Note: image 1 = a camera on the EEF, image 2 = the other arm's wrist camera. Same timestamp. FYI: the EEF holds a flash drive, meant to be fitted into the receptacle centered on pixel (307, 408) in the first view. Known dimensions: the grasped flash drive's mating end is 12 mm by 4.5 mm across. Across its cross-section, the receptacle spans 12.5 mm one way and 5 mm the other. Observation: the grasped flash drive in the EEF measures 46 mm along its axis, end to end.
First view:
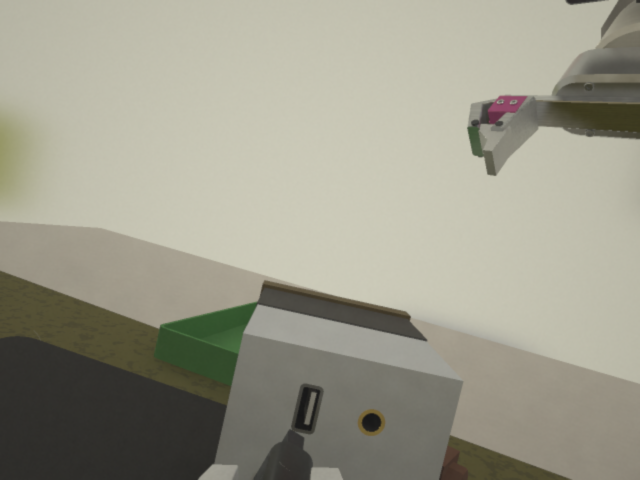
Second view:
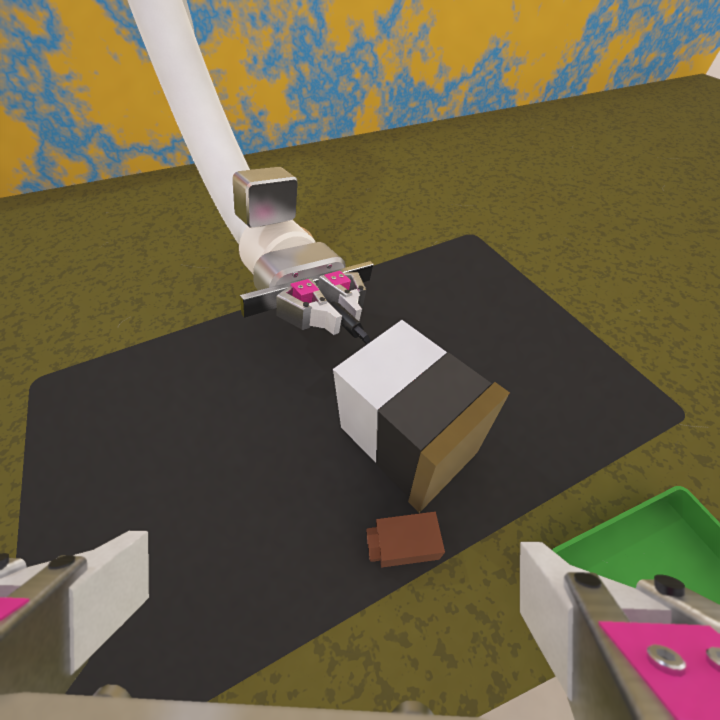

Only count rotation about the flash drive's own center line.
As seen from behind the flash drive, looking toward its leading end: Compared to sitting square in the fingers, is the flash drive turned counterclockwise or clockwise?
Clockwise
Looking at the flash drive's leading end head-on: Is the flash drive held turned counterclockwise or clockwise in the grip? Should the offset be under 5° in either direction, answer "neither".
Counterclockwise
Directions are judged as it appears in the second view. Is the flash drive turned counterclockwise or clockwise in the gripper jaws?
Counterclockwise
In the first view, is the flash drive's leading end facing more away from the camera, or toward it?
Away
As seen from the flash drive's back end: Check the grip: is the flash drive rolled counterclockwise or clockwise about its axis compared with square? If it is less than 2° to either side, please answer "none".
Clockwise
